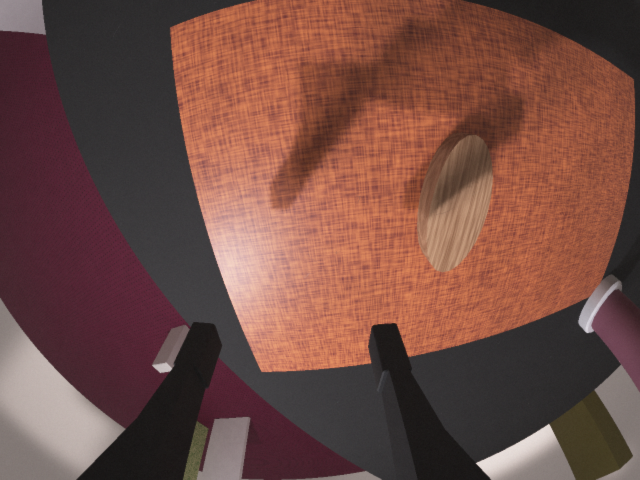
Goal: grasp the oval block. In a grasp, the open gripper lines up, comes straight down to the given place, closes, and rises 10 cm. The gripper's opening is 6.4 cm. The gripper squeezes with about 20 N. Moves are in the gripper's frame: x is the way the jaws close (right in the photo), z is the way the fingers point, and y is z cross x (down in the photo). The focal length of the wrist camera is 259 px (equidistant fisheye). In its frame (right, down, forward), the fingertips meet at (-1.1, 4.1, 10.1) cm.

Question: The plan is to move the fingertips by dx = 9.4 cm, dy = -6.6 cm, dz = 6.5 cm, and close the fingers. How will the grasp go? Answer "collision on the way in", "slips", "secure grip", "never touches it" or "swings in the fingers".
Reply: secure grip

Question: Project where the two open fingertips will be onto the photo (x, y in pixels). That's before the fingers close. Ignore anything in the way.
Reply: (409, 153) and (498, 163)
